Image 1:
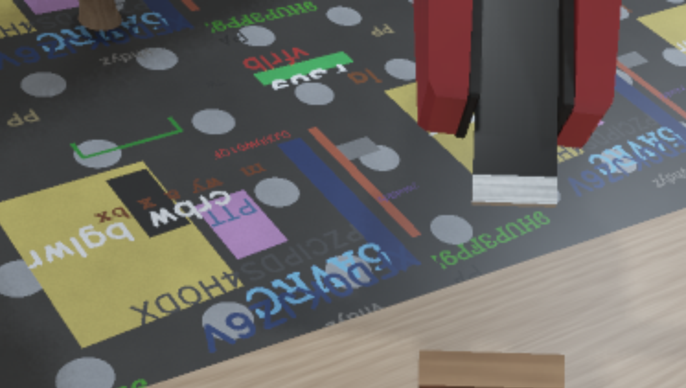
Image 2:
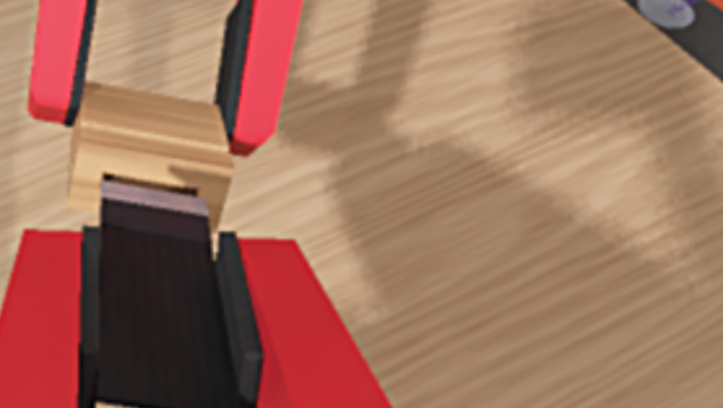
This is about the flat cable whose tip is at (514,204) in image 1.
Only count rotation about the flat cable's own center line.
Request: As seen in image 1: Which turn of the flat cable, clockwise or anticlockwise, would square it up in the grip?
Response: Clockwise
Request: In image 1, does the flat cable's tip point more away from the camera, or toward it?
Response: Toward
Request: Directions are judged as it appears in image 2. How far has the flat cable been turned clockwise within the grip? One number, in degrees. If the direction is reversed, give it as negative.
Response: 8
